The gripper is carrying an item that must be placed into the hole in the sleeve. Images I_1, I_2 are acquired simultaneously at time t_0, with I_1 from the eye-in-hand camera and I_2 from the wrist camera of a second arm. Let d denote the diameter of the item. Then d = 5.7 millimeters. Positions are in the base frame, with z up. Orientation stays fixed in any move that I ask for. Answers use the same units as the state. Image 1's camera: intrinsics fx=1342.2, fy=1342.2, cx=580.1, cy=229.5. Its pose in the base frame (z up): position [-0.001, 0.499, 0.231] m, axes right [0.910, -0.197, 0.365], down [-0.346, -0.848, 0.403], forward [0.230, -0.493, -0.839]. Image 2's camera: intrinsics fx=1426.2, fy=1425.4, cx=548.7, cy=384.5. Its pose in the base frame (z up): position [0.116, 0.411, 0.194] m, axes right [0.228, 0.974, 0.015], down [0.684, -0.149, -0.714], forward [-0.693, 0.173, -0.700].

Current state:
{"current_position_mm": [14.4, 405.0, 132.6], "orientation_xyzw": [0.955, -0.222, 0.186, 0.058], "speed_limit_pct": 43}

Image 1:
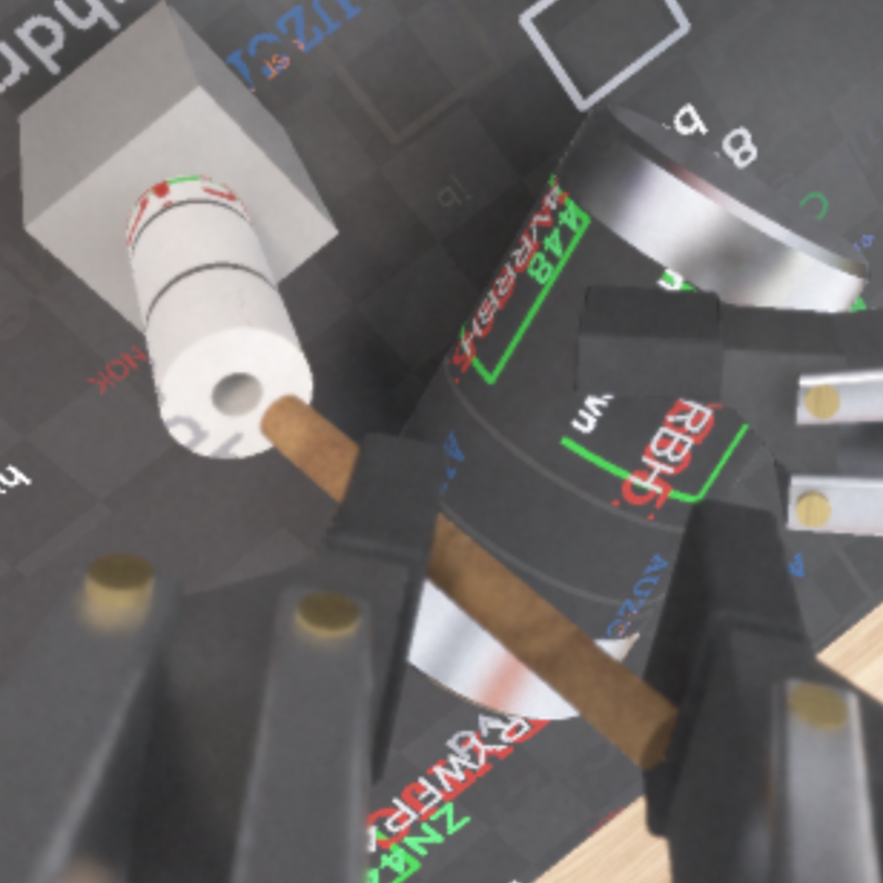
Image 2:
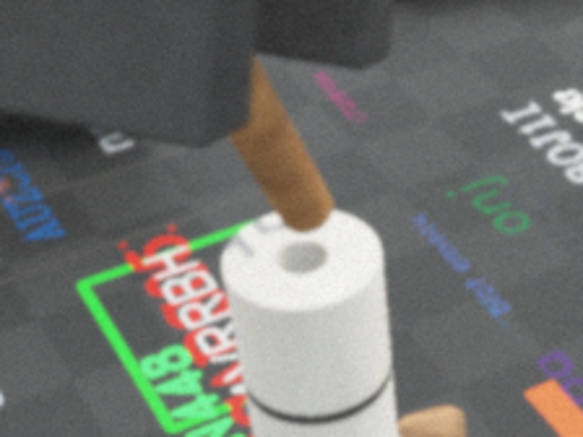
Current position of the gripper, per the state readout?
[14.4, 405.0, 132.6]

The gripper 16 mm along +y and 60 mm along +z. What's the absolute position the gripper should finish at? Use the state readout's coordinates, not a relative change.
[14.4, 421.0, 192.6]

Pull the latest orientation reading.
[0.955, -0.222, 0.186, 0.058]
